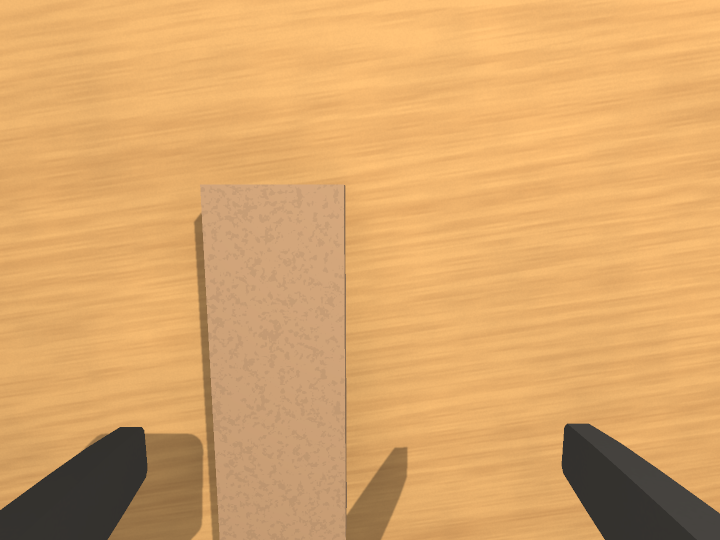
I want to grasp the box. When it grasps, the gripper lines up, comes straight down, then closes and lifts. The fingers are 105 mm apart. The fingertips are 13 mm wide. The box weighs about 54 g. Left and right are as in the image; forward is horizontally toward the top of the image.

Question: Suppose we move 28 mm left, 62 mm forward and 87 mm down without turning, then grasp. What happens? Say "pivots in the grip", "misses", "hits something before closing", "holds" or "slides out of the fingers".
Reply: holds
